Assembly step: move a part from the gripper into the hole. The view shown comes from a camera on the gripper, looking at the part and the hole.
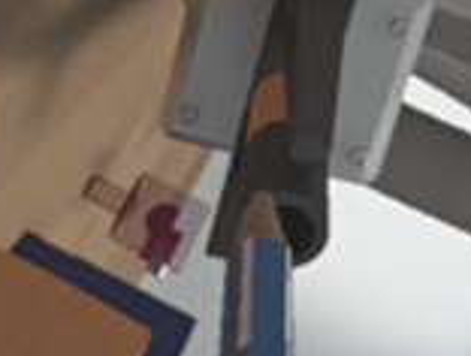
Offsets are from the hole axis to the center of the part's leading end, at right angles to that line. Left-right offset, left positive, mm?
3.9 mm

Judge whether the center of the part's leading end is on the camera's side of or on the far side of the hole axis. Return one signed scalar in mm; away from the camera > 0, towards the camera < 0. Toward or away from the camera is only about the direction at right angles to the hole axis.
-14.0

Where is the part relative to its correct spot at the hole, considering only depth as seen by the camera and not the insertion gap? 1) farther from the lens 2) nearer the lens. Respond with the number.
2

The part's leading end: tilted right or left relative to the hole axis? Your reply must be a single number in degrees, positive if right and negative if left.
-2

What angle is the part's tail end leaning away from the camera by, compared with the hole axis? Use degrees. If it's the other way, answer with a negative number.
4

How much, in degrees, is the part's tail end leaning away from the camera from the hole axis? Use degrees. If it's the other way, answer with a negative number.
4

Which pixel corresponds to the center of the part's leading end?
(261, 180)

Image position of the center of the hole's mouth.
(282, 231)

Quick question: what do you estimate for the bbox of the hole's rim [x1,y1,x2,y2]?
[250, 204, 315, 257]

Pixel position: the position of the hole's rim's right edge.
(315, 234)

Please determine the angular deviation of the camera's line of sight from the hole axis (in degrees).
37

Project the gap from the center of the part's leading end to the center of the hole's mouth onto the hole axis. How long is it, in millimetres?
6.4 mm

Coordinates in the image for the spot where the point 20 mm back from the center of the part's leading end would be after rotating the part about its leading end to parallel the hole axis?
(253, 265)

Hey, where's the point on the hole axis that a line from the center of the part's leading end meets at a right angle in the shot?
(281, 256)
